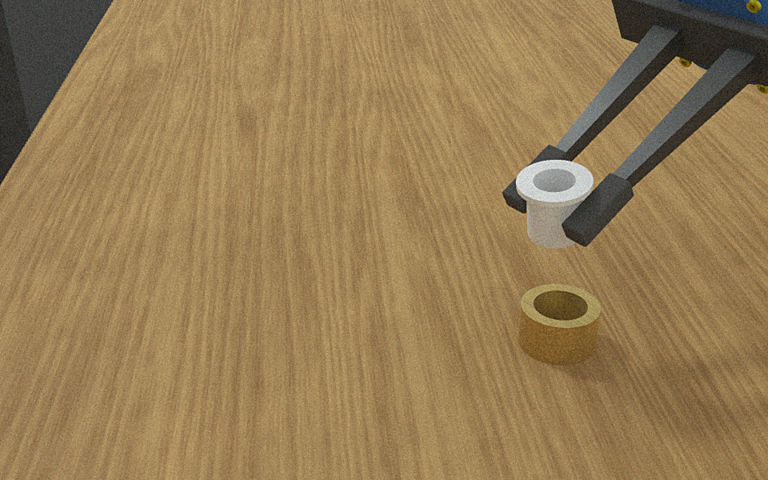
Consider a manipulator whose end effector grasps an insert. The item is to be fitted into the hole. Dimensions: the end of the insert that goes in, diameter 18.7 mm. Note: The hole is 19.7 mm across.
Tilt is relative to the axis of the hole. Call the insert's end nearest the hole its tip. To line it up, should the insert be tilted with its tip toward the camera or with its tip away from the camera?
Tilt it 8° with its tip toward the camera.
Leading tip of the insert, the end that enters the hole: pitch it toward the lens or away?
Toward the lens
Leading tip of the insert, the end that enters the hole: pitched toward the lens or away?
Away
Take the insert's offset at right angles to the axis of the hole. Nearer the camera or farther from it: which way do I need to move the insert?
Farther from it.
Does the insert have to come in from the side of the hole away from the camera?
No
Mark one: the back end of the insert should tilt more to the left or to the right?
right
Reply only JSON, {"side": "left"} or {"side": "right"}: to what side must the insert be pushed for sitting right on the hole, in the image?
{"side": "right"}
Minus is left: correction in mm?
4 mm
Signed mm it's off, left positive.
4 mm
